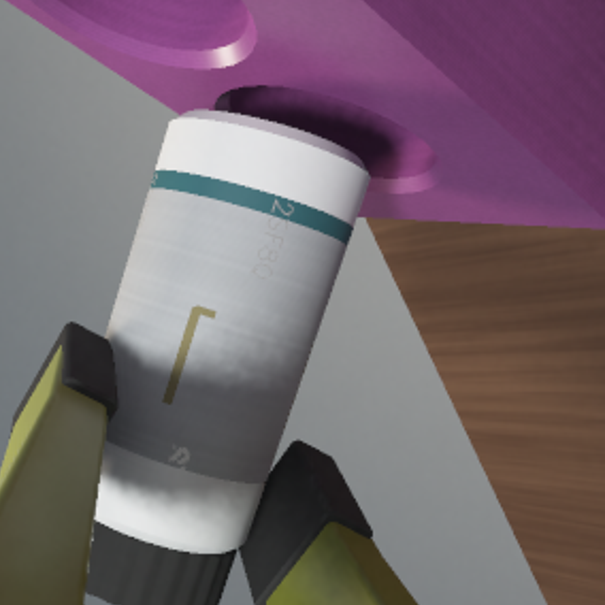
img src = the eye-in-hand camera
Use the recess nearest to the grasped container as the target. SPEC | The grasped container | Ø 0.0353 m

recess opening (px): [324, 143]
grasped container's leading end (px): [271, 140]
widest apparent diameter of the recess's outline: 215 px
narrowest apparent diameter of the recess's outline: 75 px
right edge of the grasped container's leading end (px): [361, 165]
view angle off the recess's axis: 71°
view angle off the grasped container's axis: 80°
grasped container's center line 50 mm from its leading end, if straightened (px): [165, 414]
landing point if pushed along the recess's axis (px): [279, 121]
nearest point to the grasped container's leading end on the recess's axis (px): [317, 163]
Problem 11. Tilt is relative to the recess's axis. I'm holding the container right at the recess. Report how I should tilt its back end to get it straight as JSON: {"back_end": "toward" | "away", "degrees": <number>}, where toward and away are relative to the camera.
{"back_end": "toward", "degrees": 9}
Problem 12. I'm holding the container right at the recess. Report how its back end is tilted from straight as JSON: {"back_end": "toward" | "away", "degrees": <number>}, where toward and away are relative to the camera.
{"back_end": "away", "degrees": 9}
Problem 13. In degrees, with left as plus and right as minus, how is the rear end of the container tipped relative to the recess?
-3°
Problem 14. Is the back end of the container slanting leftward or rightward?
It slants rightward.
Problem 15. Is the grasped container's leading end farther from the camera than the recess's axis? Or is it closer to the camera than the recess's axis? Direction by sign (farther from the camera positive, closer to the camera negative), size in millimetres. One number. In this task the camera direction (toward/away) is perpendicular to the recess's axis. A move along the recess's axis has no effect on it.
-3.4
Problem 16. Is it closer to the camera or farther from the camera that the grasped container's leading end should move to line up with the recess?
farther
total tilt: 9°
